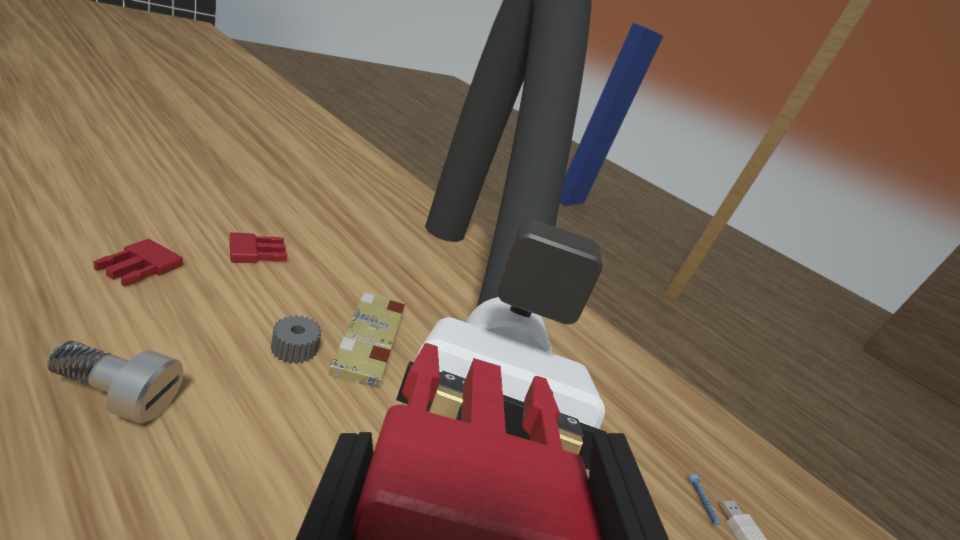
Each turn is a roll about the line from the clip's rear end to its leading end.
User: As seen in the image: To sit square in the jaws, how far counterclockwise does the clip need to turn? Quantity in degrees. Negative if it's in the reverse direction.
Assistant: 19
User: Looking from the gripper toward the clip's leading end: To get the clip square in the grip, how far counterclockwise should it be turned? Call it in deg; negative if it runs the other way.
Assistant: 19
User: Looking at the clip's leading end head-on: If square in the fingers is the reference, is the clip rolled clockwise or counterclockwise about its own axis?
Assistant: counterclockwise
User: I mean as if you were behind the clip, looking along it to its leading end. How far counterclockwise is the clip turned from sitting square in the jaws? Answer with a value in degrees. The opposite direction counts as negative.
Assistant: -19
